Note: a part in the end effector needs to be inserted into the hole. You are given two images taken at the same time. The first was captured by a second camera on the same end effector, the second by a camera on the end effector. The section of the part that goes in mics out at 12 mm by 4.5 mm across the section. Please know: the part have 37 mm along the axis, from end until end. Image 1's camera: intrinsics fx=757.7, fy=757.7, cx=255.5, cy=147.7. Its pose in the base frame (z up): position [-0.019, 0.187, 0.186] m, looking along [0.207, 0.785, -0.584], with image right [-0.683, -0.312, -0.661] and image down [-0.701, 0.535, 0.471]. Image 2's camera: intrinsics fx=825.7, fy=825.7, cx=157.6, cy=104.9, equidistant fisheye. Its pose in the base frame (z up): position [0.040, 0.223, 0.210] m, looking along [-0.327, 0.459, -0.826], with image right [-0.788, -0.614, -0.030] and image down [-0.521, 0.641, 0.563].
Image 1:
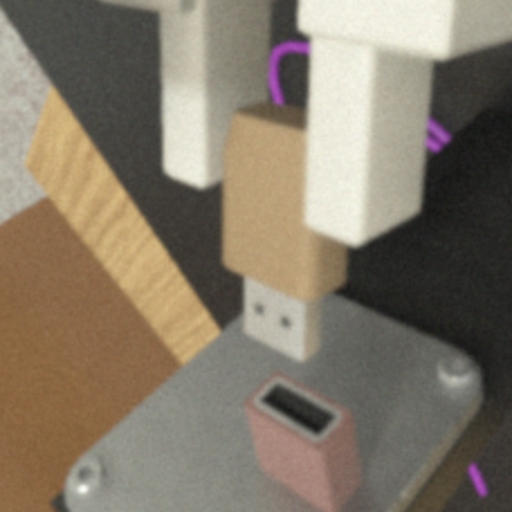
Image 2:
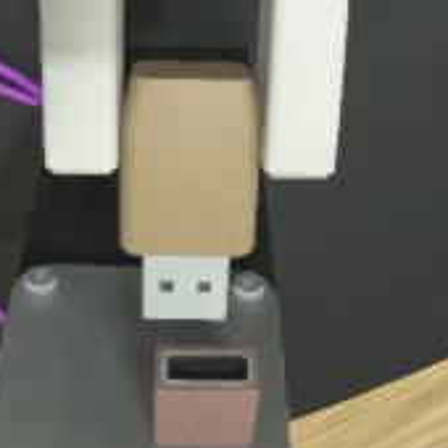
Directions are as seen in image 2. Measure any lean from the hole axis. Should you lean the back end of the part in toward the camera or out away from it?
toward
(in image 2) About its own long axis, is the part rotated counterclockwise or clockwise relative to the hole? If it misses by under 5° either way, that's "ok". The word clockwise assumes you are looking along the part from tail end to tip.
ok
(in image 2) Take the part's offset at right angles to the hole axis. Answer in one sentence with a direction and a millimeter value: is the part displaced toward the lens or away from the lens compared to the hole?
It is displaced 3 mm away from the lens.
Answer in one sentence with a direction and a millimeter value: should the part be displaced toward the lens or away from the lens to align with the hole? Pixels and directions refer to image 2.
It should be displaced 3 mm toward the lens.
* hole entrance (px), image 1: [297, 408]
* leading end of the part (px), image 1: [280, 341]
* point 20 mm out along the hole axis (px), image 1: [277, 313]
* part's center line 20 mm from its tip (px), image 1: [284, 224]
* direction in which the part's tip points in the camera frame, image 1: [-0.01, 0.95, 0.32]
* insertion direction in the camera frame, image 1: [0.17, 0.85, 0.50]
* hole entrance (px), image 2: [207, 368]
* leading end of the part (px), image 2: [183, 311]
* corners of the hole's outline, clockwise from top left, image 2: [167, 355], [246, 356], [248, 381], [166, 379]
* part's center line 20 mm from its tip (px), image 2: [188, 188]
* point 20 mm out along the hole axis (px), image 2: [214, 279]
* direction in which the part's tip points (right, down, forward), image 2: [-0.01, 0.95, 0.32]
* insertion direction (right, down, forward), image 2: [-0.01, 0.83, 0.56]
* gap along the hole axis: 10 mm
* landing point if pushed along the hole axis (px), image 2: [181, 352]
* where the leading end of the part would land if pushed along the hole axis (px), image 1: [290, 385]
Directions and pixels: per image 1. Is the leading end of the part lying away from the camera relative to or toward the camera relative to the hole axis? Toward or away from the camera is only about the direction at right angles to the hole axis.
away
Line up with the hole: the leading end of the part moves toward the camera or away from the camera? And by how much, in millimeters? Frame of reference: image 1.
toward, 5 mm
